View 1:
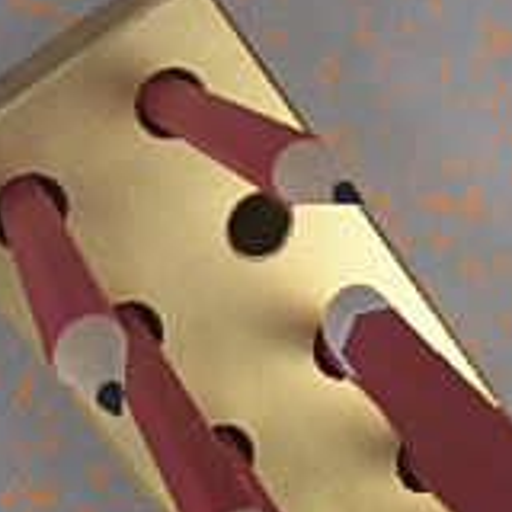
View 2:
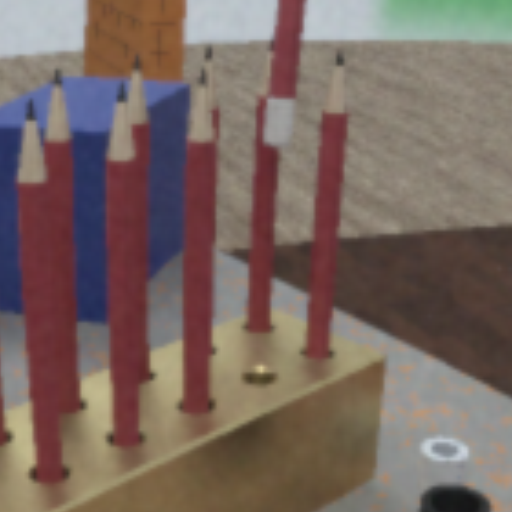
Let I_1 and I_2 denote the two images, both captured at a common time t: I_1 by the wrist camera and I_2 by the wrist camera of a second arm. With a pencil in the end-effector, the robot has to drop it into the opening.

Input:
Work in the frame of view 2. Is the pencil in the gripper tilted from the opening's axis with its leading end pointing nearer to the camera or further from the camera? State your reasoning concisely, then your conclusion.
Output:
If it were straight, the pencil would be seen about 75° from end-on
It's seen about 84° from end-on
Its back end leans 84 - 75 = 9° further from the camera, so its leading end points nearer to the camera
Answer: nearer
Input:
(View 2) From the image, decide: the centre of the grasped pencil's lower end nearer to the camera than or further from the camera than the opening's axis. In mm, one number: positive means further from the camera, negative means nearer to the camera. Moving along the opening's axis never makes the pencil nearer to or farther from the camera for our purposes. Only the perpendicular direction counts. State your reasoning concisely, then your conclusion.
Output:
View 2: leading end at (276, 146), opening at (259, 376)
View 1: leading end at (355, 318), opening at (260, 225)
Let g be the gap along the axis, d the offset away from view 2's camera, and s the offset to the right in view 2
s ≈ 1.6 mm
In view 2 it looks 67.3 mm out along the axis: 0.89 g + 0.45 d = 67.3
In view 1 it looks 15.7 mm out along the axis: 0.31 g - 0.84 d - 0.44 s = 15.7
Solving: g = 72.0 mm, d = 7.1 mm
Answer: +7.1
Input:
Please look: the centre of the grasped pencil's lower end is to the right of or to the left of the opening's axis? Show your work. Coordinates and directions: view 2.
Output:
Leading end at (276, 146), opening at (259, 376)
Gap along the axis ≈ 71.9 mm
Pushed straight in, it lands at (265, 366)
Its miss has a component of 5.2 px to the right
Scale that way ≈ 3.19 px/mm
Offset = 5.2 / 3.19 = 1.6 mm
Answer: right
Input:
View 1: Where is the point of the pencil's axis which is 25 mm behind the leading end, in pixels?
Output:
(397, 367)
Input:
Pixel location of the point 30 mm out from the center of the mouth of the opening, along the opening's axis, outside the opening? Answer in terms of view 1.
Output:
(309, 262)
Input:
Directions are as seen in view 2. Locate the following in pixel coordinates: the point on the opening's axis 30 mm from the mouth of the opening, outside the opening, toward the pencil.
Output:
(263, 287)
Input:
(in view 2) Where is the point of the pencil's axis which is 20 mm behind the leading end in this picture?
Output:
(283, 78)
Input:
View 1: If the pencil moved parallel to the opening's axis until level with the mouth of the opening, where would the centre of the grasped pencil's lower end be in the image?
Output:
(222, 212)
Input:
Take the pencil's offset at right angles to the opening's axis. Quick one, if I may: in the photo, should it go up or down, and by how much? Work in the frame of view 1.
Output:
Down, 2.9 mm
